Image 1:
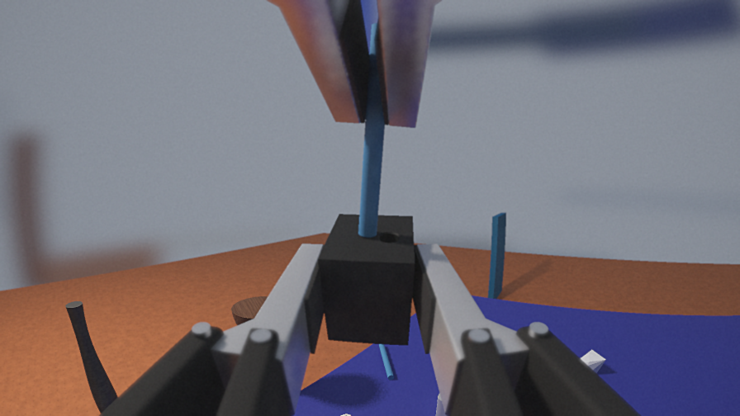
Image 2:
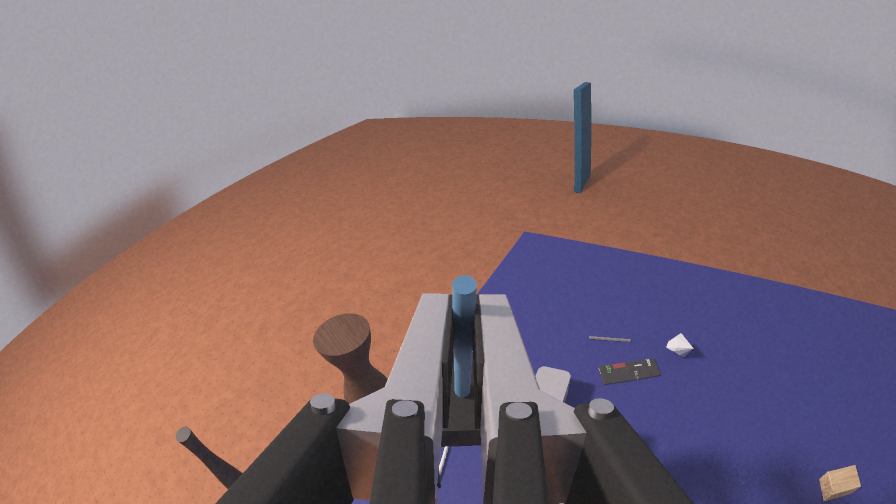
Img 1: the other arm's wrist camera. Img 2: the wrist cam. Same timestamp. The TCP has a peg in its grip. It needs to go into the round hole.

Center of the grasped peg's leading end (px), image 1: (367, 233)
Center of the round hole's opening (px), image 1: (389, 237)
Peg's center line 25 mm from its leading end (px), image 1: (372, 167)
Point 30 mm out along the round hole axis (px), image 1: (390, 156)
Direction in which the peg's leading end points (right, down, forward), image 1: [-0.06, 0.94, 0.32]
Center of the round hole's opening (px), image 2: (481, 392)
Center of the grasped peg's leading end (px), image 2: (462, 390)
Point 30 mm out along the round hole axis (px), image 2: (479, 367)
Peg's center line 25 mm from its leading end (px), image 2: (462, 365)
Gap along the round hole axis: 0.5 mm
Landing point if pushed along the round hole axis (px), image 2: (462, 390)
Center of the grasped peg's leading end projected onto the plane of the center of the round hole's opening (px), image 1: (367, 234)
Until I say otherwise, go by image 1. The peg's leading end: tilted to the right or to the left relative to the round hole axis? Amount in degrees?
4° left
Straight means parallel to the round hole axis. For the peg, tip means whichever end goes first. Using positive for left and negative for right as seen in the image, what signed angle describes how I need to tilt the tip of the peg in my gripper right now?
-4°
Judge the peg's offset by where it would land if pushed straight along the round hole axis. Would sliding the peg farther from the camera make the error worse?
Yes
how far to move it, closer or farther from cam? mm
closer, 2.1 mm
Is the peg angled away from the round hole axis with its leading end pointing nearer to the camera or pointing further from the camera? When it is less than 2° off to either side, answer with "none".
Nearer
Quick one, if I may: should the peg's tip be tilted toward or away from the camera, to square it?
Away
